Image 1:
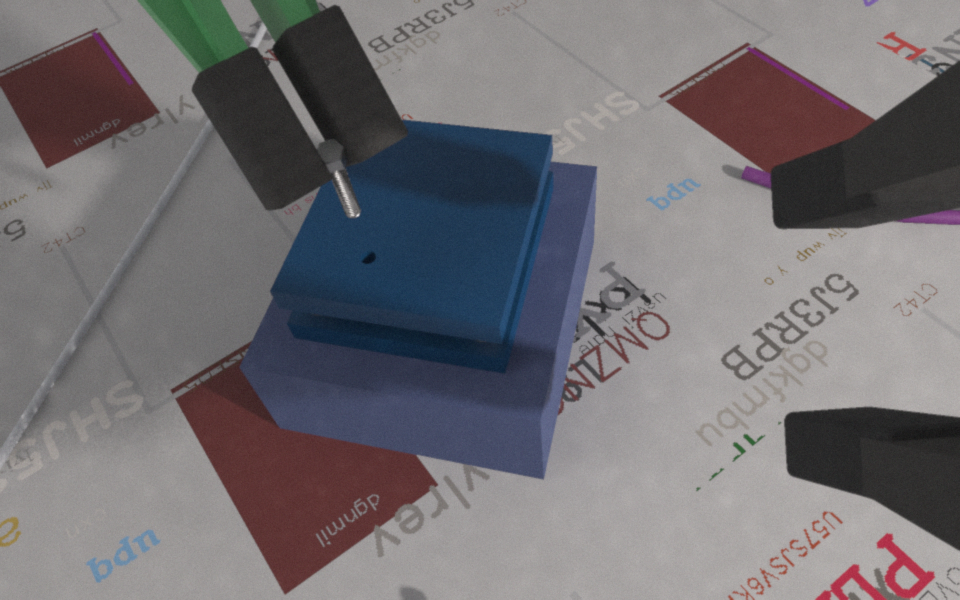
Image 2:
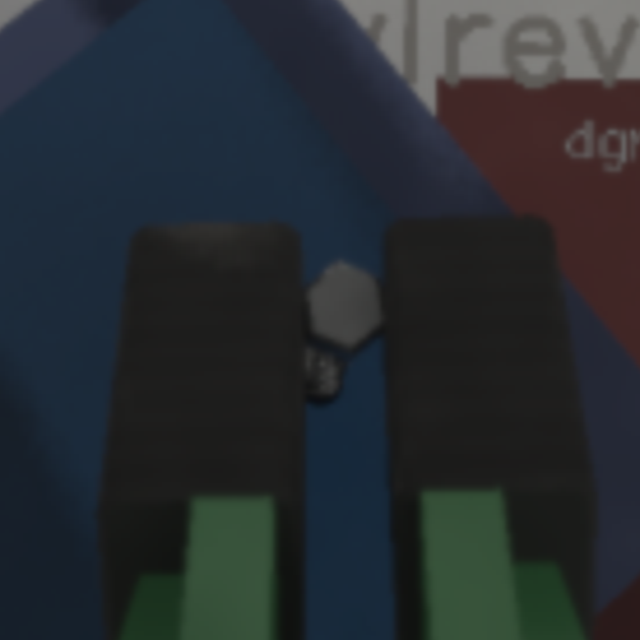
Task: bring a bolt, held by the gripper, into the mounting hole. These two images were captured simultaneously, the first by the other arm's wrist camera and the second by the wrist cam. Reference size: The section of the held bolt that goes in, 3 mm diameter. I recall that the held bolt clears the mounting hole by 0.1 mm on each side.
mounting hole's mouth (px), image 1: (368, 257)
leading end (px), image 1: (352, 211)
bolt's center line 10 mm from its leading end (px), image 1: (341, 181)
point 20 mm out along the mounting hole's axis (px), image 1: (345, 188)
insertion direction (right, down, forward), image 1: [0.09, 0.58, 0.81]
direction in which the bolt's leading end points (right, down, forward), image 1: [0.05, 0.42, 0.90]
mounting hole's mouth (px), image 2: (320, 383)
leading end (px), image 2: (320, 374)
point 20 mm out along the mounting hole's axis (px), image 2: (319, 371)
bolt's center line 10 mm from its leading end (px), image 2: (332, 340)
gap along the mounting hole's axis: 14 mm
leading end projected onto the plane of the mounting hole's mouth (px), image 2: (321, 381)
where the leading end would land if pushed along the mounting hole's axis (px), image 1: (368, 257)
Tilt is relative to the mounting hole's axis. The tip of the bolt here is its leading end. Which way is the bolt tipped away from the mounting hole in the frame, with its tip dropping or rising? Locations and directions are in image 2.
dropping
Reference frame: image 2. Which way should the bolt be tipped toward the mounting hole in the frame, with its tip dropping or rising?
rising
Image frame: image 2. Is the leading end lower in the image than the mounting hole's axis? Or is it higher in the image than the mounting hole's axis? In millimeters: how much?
0 mm
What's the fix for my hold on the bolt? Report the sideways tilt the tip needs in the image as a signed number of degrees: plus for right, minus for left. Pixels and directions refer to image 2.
5°
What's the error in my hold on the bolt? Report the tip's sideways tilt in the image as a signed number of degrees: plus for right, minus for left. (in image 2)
-5°
